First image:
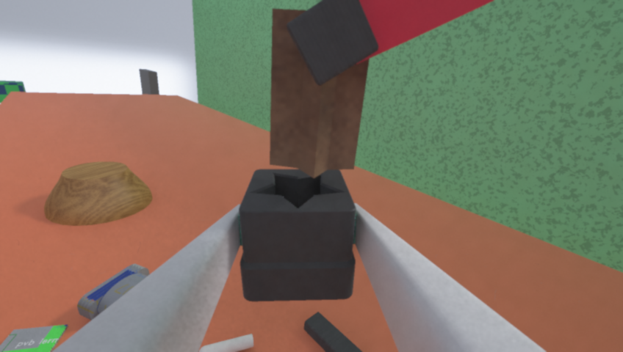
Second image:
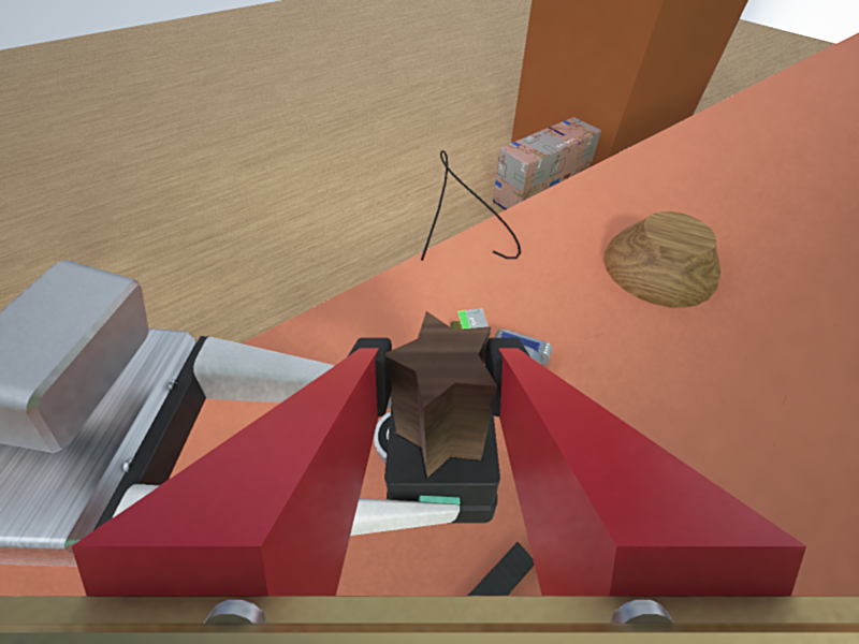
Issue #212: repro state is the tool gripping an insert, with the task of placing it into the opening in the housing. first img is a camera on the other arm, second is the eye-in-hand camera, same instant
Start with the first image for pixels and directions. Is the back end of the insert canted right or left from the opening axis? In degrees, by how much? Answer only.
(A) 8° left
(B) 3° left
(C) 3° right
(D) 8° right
C
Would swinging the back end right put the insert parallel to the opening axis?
No
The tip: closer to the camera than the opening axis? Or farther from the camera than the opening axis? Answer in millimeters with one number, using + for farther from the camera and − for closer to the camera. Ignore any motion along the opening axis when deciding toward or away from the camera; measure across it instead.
+0.2
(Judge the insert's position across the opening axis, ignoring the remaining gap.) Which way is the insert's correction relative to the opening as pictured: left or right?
Left
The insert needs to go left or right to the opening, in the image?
Left
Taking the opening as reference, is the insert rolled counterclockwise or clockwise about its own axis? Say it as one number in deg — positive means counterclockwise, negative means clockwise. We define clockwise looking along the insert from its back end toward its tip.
0
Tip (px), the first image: [311, 162]
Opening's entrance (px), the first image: [297, 186]
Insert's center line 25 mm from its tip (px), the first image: [316, 97]
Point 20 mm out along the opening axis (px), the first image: [297, 138]
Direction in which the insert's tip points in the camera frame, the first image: [-0.07, 0.92, 0.38]
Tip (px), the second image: [442, 433]
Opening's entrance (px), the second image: [442, 433]
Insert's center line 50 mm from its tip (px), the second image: [444, 356]
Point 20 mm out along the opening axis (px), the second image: [442, 406]
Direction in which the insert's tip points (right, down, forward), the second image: [0.00, 0.64, 0.77]
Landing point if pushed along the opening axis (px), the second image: [442, 446]
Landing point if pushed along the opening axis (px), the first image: [311, 186]
